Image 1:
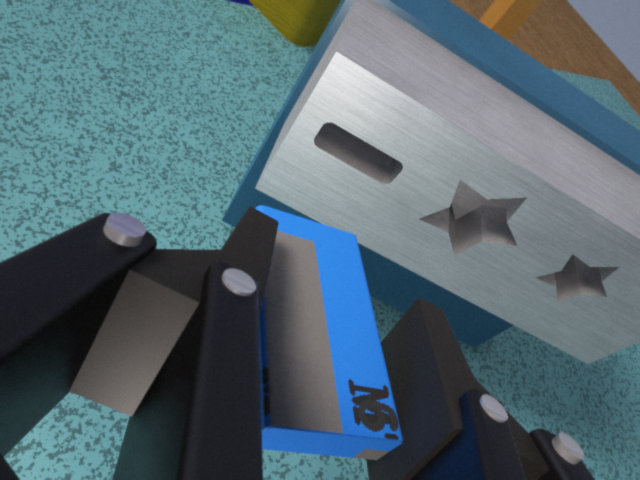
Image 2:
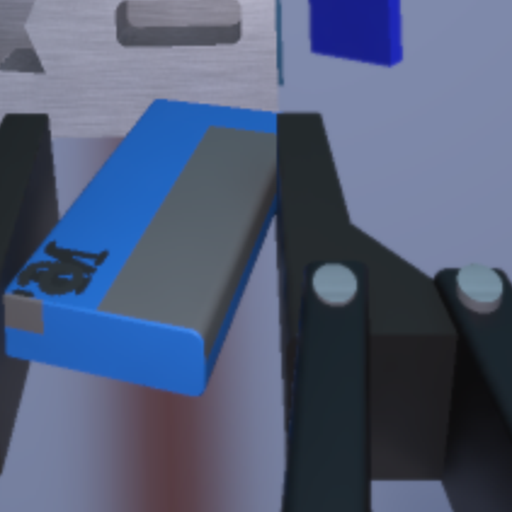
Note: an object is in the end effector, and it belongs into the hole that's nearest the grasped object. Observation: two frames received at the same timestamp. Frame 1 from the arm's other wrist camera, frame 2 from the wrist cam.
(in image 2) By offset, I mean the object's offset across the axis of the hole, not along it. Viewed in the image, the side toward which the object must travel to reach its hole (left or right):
Left

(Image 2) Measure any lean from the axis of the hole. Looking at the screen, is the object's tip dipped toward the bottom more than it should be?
No

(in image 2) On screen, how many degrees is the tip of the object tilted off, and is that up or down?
9°, up

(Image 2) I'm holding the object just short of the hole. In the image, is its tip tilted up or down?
Up

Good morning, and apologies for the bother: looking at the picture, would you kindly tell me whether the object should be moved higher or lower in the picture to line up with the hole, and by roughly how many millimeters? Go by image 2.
Higher, by 6.2 mm

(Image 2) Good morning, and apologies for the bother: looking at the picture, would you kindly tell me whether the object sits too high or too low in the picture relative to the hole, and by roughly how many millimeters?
Too low, by 6.2 mm

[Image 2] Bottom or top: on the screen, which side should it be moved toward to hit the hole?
top

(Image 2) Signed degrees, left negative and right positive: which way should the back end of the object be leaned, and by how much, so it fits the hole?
+16°

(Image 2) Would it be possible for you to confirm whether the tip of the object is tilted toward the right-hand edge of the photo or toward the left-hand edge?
It is tilted toward the right-hand edge.

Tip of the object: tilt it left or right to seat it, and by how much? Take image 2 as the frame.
Left by 16°
